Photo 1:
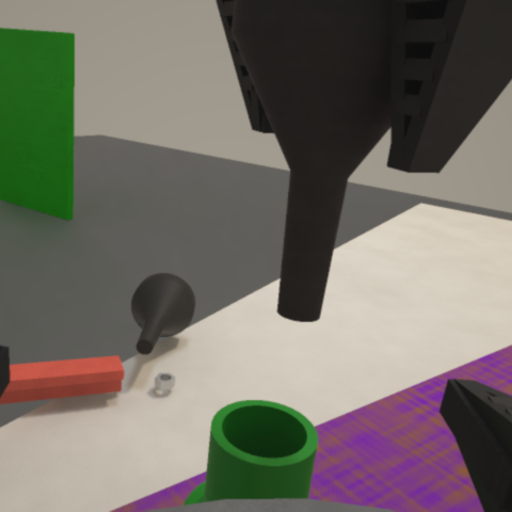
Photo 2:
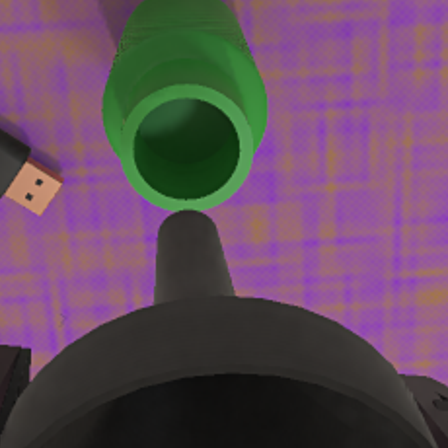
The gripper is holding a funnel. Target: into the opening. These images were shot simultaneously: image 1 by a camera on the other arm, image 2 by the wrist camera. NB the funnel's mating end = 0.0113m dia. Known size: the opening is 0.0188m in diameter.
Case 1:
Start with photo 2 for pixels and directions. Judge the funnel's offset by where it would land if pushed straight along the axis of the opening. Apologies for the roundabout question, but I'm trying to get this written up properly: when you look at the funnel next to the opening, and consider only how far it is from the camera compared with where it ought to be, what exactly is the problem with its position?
It's too far from the camera

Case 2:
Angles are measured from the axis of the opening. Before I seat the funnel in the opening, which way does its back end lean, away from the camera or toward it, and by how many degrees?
Away from the camera, by 2 degrees.

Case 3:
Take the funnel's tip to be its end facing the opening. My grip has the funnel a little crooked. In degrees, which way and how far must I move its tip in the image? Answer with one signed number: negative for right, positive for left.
-2°

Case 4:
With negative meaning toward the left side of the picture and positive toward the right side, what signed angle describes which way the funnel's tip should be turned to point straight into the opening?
+2°
